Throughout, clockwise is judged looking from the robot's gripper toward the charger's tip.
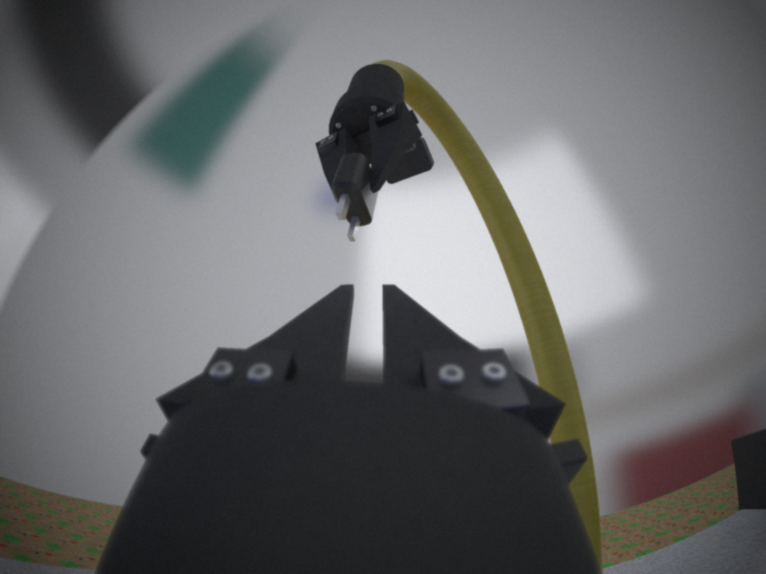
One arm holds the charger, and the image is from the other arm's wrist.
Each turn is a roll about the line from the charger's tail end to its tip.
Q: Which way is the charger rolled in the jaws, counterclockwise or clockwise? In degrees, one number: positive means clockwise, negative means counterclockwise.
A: -15

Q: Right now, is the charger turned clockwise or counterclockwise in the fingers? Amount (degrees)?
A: 15° counterclockwise

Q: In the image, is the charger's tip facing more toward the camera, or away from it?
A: Toward
